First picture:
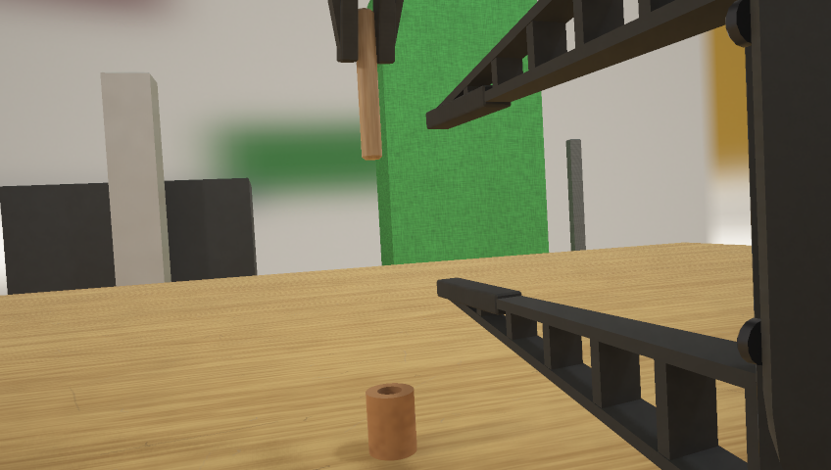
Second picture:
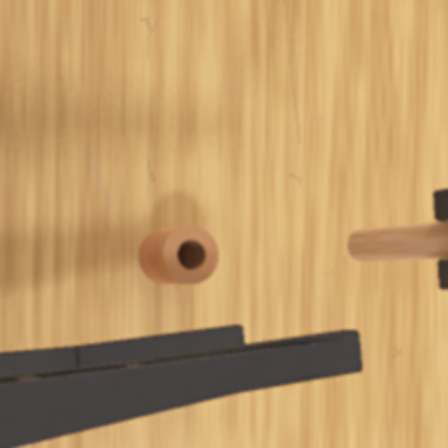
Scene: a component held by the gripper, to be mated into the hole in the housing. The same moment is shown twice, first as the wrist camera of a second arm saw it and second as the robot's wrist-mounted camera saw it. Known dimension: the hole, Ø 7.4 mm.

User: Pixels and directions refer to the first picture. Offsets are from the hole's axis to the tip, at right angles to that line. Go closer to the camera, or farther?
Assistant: Closer.

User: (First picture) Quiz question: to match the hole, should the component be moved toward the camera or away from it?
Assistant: Toward it

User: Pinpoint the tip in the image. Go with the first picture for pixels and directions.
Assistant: (372, 159)

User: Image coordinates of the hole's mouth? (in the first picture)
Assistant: (389, 390)

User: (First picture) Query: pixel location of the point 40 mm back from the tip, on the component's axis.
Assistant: (364, 24)

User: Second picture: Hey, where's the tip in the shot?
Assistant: (359, 245)

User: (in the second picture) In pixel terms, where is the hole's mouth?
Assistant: (191, 254)

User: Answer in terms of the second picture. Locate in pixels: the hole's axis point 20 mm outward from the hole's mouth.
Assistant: (225, 252)

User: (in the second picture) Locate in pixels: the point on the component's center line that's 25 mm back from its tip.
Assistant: (436, 240)

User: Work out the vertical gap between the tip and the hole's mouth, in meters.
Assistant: 0.0682 m

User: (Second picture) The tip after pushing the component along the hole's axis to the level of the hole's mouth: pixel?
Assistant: (214, 255)

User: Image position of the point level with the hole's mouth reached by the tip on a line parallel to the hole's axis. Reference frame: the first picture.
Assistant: (385, 384)
